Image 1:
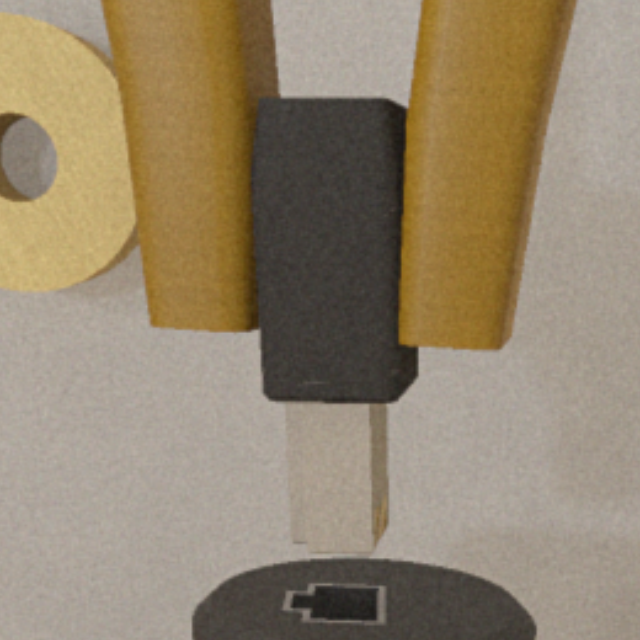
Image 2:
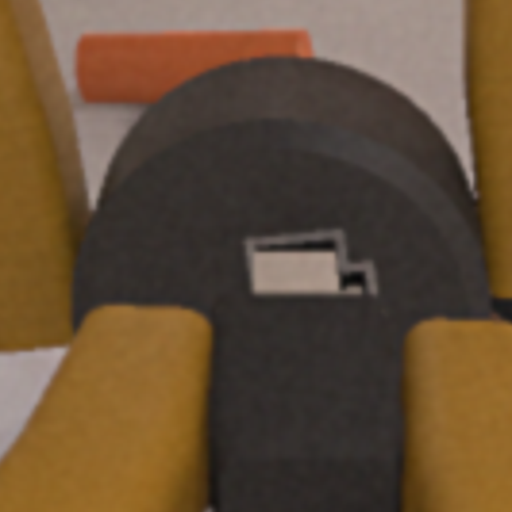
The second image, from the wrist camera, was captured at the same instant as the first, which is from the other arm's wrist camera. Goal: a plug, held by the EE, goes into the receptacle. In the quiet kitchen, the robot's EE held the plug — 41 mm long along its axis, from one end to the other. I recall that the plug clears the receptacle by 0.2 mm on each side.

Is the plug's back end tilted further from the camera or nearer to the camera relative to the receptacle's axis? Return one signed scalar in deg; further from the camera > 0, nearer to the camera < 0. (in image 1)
0.0

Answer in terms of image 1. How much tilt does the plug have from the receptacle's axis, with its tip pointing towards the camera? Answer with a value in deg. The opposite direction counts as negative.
0.0

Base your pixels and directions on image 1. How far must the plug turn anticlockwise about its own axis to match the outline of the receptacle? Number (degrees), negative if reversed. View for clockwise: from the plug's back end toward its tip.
8.1

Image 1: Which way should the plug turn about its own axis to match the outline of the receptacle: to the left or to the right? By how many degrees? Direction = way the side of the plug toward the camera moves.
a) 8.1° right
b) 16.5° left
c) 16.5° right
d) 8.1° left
a

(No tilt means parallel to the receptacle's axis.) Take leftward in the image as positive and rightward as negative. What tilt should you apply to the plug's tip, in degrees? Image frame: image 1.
2.9°

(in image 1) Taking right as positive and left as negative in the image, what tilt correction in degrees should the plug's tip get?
-2.9°

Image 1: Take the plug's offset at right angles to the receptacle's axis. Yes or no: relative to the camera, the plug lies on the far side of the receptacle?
No

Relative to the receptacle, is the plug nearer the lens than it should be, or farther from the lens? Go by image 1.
Nearer
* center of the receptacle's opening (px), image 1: x=345, y=603
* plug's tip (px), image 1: x=349, y=539
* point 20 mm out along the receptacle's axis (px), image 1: x=349, y=413
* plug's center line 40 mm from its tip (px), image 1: x=336, y=109
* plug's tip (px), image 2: x=294, y=315
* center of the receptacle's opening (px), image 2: x=304, y=305
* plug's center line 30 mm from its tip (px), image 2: x=304, y=485
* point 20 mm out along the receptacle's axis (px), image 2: x=298, y=406
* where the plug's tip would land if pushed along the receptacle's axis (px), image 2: x=297, y=280
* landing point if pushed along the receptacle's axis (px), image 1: x=347, y=610
